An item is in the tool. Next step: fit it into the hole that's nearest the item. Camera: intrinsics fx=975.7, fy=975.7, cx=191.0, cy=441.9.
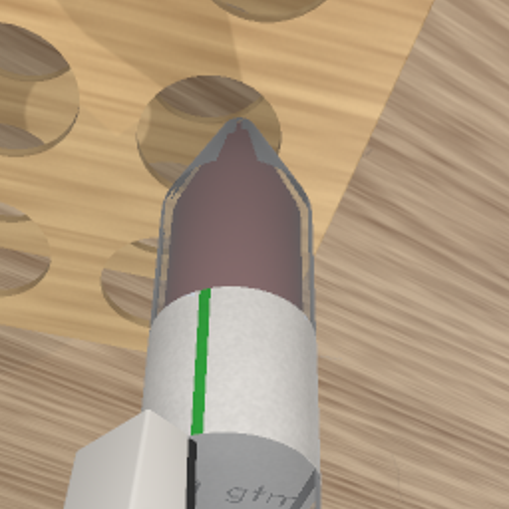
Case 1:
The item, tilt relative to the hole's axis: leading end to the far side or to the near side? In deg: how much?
3° to the near side
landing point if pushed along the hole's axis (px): [239, 125]
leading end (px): [239, 132]
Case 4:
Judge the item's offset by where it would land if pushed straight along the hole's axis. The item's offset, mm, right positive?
5.6 mm
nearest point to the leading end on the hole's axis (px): [208, 147]
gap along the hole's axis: 2.0 mm
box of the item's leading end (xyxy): [221, 117, 256, 146]
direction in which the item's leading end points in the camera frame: [0.05, -0.82, 0.57]
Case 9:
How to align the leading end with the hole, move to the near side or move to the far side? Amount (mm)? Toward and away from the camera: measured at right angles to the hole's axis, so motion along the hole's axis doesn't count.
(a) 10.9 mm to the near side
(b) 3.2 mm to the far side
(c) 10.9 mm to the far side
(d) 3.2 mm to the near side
b
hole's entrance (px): [208, 140]
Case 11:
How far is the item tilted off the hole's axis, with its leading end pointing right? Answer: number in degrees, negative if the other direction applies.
2
